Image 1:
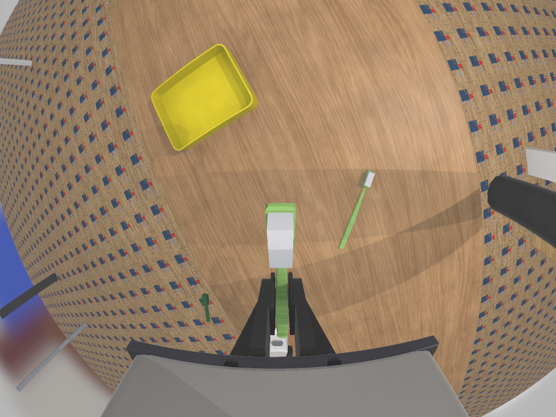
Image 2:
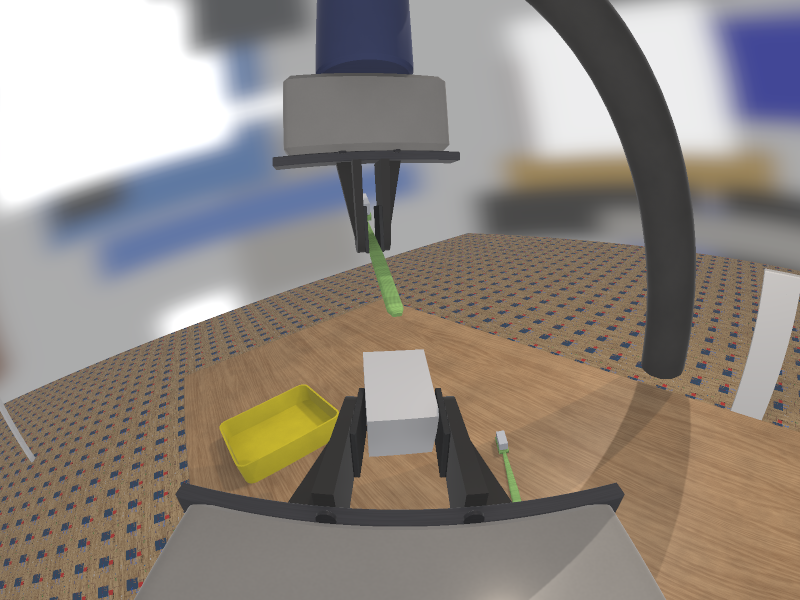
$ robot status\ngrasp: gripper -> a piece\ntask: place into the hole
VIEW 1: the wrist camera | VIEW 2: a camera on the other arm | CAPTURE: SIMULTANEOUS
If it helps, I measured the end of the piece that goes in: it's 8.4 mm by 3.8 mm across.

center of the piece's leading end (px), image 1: (282, 336)
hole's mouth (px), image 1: (277, 343)
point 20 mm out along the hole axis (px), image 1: (279, 334)
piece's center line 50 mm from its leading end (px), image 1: (282, 310)
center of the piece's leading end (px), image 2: (397, 314)
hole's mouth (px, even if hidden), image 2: (399, 361)
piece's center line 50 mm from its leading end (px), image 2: (378, 259)
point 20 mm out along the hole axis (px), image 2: (394, 331)
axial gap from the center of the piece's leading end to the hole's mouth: 26 mm
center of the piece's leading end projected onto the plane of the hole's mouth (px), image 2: (404, 352)
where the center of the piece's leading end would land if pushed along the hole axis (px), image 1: (279, 348)
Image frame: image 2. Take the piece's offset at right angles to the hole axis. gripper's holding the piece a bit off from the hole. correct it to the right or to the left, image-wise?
to the left
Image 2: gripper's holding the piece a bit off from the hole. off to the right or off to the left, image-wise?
to the right
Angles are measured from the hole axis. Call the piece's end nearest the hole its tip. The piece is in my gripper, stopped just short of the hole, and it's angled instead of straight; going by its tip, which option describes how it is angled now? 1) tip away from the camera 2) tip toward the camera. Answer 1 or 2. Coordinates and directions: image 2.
1
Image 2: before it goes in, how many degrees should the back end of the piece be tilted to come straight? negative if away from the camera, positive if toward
-5.6°
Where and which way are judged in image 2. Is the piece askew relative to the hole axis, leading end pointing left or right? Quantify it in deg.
right, 5.9 degrees
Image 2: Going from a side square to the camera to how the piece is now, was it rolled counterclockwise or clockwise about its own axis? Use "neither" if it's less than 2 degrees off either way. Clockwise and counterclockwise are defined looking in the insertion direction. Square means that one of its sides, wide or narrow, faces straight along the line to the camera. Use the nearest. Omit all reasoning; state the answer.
counterclockwise
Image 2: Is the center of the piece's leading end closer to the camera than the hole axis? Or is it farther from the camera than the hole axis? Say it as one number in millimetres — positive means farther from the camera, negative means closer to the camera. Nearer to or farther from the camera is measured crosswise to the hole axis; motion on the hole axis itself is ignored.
-5
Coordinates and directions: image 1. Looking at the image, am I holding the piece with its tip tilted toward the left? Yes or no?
No
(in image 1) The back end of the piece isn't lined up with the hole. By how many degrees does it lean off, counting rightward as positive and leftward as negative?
-5.5°
